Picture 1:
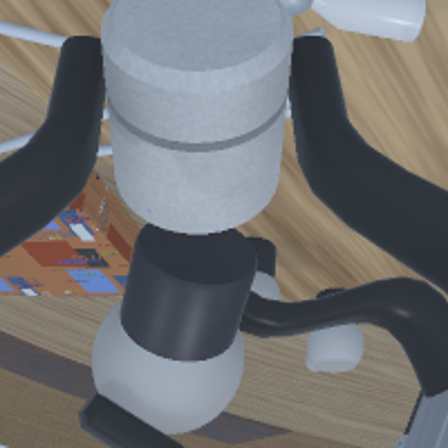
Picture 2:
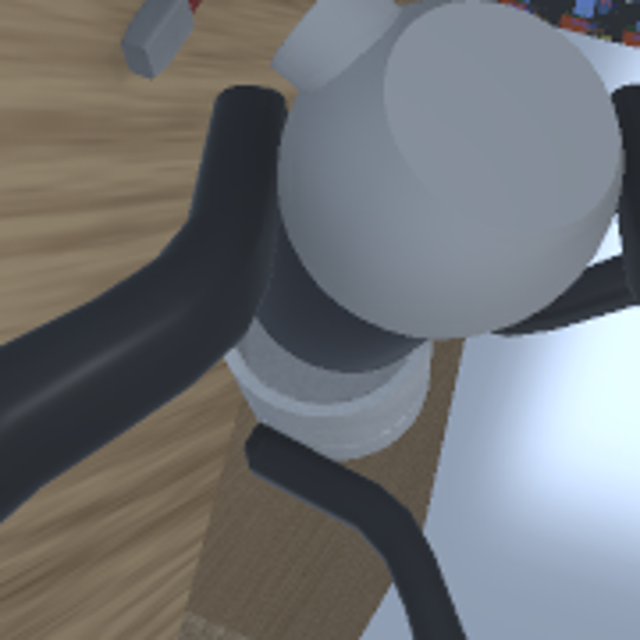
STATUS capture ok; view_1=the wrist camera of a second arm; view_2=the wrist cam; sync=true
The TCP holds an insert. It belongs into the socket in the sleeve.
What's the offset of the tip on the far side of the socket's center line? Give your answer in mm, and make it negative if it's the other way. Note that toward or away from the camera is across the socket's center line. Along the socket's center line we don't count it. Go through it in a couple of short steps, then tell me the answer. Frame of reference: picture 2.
Picture 2: tip at (338, 277), socket at (323, 311)
Picture 1: tip at (198, 247), socket at (197, 169)
Let g be the gap along the axis, d the offset away from picture 2's camera, and s the offset to the right in picture 2
s ≈ 2.4 mm
In picture 2 it looks 3.3 mm out along the axis: 0.3 g + 0.95 d - 0.02 s = 3.3
In picture 1 it looks 14.3 mm out along the axis: 0.66 g - 0.47 d + 0.59 s = 14.3
Solving: g = 18.0 mm, d = -2.2 mm
Final answer: -2.2
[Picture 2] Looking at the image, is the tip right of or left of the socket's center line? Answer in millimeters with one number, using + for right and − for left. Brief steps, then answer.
Tip at (338, 277), socket at (323, 311)
Gap along the axis ≈ 18.2 mm
Pushed straight in, it lands at (345, 324)
Its miss has a component of 19.3 px right
Scale that way ≈ 8.21 px/mm
Offset = 19.3 / 8.21 = 2.4 mm
Final answer: 2.4
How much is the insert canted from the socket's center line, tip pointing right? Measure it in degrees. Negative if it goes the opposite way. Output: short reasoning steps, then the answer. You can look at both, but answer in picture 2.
Tip at (338, 277)
30 mm back along its center line: (449, 169)
If it were straight, that would be at (321, 167)
The difference has a component of 126.4 px right
At about 11.48 px/mm, that's 126.4 / 11.48 = 11.0 mm
Its tail end leans asin(11.0 / 30) = 22° that way, so its tip points left
Final answer: -22
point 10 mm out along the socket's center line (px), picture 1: (197, 205)
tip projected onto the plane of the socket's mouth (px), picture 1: (198, 183)
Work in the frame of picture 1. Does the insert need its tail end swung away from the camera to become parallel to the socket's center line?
yes
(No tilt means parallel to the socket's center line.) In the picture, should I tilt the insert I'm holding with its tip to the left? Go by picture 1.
Yes
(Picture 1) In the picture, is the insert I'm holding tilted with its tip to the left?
No
